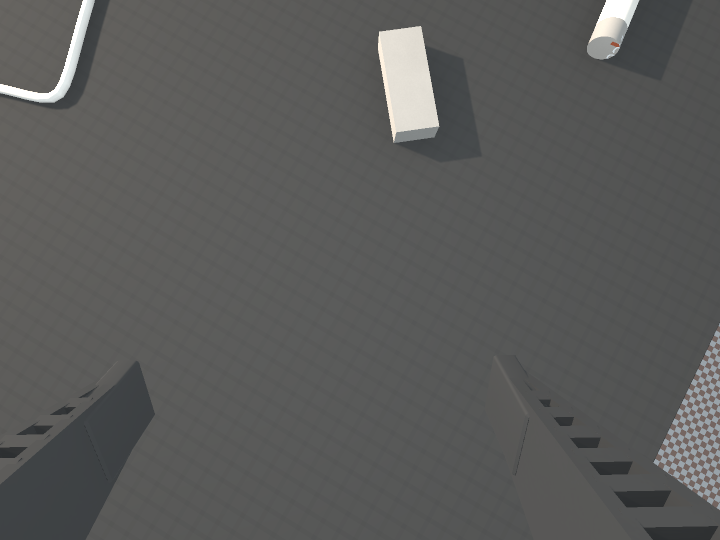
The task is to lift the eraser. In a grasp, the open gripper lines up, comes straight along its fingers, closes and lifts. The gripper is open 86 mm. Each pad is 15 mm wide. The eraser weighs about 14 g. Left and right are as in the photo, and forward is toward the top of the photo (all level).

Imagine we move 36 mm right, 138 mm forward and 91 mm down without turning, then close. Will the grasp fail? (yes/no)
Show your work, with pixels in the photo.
Open fingertips: (326, 87) and (485, 86)
Their height above the table: 13 mm
Way in: clear.
The fingers overlap it by 4 mm from their tips.
Width at the pads: 24 mm
Once gripped, the pads press on it about 5° from head-on.
Weight: about 14 g
Center of mass: (407, 85)
The pads can hold that.
Answer: no
